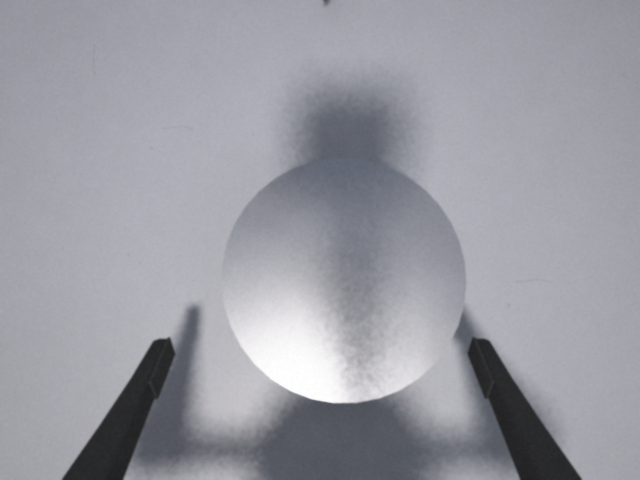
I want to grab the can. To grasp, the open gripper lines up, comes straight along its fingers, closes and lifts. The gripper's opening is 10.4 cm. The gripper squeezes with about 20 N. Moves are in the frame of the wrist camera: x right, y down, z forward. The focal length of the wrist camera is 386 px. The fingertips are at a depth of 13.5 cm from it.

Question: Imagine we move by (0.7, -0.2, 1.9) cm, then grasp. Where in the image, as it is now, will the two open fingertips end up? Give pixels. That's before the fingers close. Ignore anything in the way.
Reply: (209, 327) and (470, 326)

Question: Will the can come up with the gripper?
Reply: Yes.
